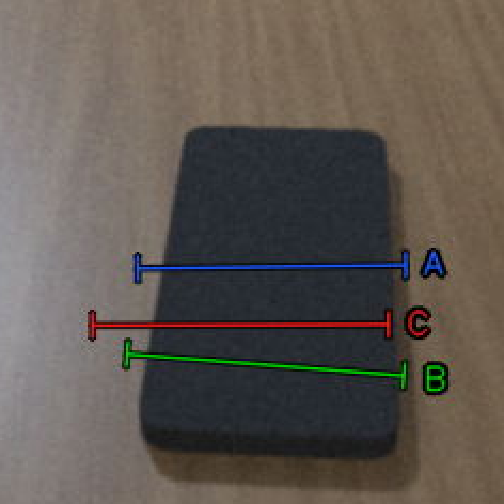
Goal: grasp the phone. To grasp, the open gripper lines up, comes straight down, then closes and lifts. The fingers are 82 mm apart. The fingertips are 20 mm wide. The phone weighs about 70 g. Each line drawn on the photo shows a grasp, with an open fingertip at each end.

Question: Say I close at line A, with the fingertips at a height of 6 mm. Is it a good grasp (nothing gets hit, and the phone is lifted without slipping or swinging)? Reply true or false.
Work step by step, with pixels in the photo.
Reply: Open fingertips: (137, 268) and (405, 265)
Way in: clear.
The fingers overlap it by 3 mm from their tips.
Width at the pads: 70 mm
Once gripped, the pads press on it about 5° from head-on.
Weight: about 70 g
Center of mass: (277, 269), 1 mm horizontally from the middle of where it's gripped
The pads can hold that.
Answer: true
